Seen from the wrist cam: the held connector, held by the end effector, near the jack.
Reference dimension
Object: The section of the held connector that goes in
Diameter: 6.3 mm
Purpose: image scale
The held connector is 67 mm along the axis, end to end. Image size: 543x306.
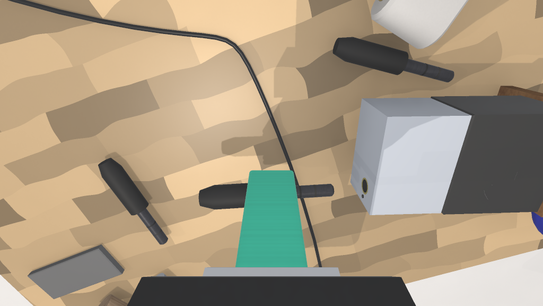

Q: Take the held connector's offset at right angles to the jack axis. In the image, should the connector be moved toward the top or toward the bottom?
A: Top

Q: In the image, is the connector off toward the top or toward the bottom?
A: Bottom

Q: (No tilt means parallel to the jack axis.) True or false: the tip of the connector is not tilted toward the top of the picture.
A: False

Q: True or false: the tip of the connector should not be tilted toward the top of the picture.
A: True
